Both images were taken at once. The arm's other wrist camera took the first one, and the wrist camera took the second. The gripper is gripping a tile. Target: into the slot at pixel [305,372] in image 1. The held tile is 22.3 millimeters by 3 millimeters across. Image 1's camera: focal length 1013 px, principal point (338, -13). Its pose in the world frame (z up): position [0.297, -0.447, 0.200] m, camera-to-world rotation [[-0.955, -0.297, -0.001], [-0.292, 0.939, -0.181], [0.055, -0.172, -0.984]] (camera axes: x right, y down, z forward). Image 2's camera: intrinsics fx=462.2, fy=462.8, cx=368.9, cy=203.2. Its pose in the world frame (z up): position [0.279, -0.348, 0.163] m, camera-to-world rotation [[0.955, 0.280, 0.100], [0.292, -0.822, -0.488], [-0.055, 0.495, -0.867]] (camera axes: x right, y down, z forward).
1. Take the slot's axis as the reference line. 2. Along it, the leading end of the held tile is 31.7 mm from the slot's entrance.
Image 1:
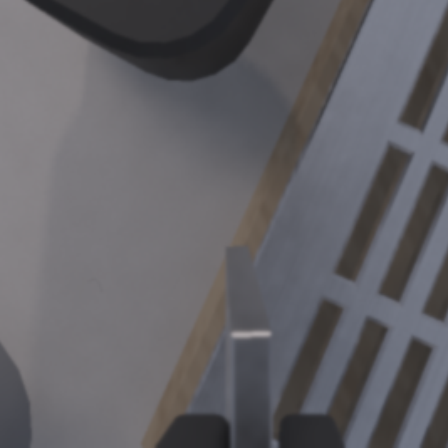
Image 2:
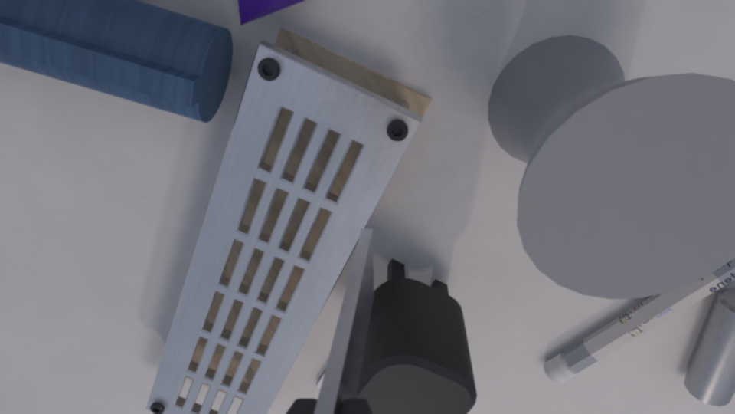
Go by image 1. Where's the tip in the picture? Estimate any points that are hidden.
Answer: (237, 332)
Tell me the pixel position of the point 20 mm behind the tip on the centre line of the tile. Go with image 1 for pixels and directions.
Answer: (240, 366)
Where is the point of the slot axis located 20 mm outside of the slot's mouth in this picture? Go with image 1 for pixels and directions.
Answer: (317, 404)
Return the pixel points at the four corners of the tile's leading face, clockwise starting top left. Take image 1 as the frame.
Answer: (225, 246), (247, 245), (249, 421), (225, 422)
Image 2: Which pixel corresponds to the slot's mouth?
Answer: (343, 173)
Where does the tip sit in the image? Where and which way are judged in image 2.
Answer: (368, 262)
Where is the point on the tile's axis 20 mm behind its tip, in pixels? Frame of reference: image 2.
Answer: (358, 311)
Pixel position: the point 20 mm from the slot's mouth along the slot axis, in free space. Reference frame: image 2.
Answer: (332, 201)
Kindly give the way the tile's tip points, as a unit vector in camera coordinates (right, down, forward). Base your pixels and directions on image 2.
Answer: [0.12, -0.47, 0.88]
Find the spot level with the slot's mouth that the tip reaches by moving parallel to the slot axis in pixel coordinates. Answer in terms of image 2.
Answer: (379, 208)
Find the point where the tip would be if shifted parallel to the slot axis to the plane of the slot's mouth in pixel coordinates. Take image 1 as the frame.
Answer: (232, 295)
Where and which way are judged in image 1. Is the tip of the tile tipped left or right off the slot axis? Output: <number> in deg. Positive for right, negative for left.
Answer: 0
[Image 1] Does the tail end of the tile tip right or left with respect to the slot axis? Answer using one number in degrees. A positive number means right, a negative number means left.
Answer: 0
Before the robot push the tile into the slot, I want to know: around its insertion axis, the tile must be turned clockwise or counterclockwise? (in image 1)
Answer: Clockwise
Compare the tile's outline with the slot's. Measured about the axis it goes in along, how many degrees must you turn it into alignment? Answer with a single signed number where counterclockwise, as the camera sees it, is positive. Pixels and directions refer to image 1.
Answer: -25 degrees
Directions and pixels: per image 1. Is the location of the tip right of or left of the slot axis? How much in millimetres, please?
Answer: 11.8 mm left
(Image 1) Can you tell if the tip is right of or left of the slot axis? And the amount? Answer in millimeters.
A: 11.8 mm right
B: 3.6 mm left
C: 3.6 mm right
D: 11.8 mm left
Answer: D
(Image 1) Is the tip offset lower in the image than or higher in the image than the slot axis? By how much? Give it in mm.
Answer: 12.2 mm higher
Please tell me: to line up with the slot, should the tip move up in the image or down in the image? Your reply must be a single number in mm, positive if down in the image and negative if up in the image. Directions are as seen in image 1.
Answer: 12.2
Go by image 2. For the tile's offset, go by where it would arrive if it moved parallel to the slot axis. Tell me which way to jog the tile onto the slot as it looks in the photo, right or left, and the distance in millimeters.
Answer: Left, 14.6 millimeters
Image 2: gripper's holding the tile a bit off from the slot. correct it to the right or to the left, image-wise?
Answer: to the left
